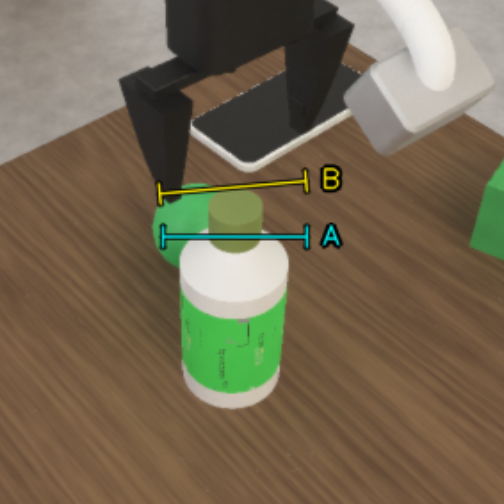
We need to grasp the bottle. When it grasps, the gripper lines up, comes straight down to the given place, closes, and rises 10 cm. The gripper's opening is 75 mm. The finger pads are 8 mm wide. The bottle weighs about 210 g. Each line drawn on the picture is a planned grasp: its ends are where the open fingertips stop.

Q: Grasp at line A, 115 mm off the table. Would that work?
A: Yes.
